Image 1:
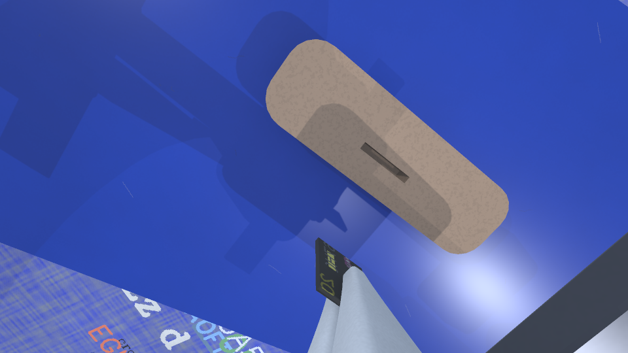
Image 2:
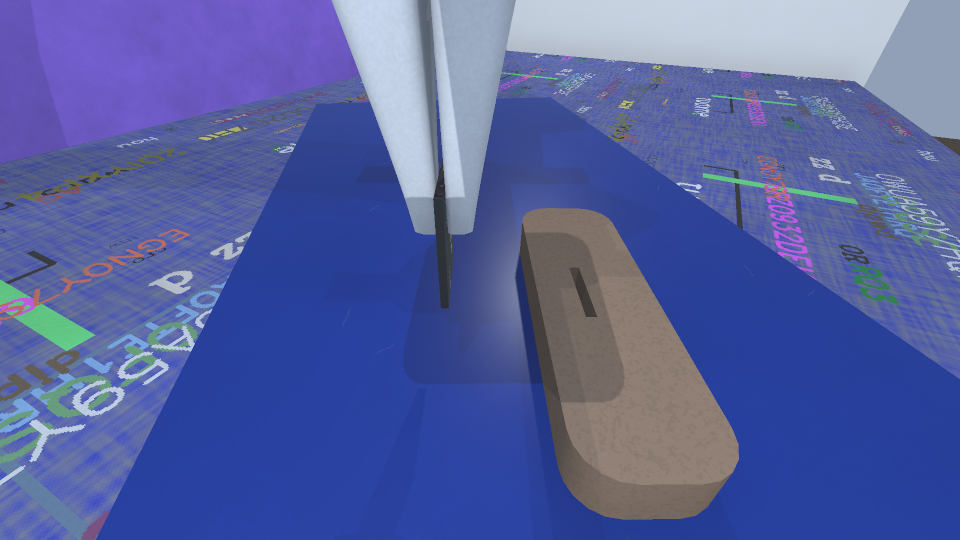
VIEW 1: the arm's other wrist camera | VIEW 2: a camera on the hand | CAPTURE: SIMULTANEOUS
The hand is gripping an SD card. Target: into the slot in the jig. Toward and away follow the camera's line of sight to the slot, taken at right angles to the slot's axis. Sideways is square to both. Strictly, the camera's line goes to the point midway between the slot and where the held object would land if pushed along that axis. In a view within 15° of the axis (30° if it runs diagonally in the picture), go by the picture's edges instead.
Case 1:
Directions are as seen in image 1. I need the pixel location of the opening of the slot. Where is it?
[385, 163]
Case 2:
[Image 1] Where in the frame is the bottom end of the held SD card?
[338, 254]
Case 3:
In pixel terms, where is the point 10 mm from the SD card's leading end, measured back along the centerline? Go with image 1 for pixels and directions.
[341, 268]
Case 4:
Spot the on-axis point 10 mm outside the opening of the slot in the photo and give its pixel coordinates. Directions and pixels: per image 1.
[392, 168]
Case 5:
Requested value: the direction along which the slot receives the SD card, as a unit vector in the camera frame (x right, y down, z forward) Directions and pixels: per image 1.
[-0.03, -0.24, 0.97]
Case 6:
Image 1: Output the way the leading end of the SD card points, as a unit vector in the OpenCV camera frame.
[0.00, -0.24, 0.97]
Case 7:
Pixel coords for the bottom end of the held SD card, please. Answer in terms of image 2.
[447, 282]
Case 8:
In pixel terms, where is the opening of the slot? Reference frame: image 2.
[582, 290]
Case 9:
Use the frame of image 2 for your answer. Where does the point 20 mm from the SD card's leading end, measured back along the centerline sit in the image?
[444, 221]
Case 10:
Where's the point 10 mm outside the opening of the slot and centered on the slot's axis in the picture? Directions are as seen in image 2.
[587, 264]
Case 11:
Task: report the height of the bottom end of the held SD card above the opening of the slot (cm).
0.84
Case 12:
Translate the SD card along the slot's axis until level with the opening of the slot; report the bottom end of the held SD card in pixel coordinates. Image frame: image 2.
[448, 304]
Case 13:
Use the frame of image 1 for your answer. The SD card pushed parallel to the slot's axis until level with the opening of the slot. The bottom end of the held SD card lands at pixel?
[336, 244]
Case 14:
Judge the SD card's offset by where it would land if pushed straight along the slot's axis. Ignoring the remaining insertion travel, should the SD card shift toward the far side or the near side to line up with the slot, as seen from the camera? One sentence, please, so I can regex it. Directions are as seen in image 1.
It should shift toward the near side.
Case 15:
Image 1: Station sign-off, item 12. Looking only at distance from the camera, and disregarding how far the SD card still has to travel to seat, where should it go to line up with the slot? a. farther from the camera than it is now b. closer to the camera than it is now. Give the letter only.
b
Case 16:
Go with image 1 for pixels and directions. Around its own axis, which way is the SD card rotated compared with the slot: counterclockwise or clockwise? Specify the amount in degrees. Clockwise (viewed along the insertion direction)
1° clockwise
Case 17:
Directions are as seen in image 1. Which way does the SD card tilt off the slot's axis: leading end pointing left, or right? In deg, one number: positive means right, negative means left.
1
